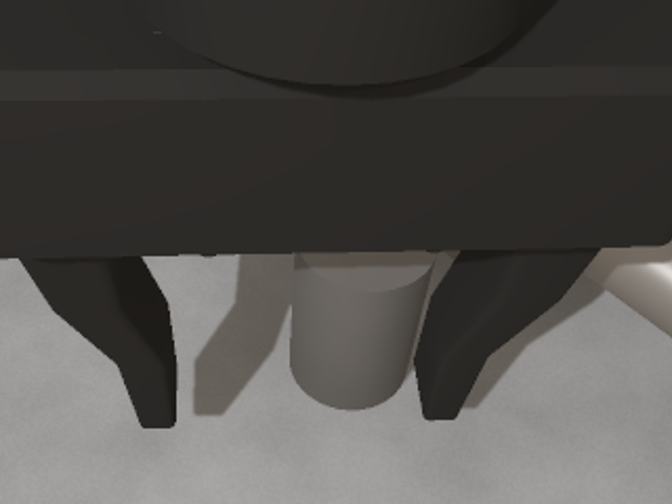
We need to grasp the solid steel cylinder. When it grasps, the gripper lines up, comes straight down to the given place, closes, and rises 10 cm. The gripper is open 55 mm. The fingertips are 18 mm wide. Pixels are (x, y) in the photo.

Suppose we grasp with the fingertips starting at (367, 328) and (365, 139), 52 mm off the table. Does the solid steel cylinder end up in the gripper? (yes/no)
no
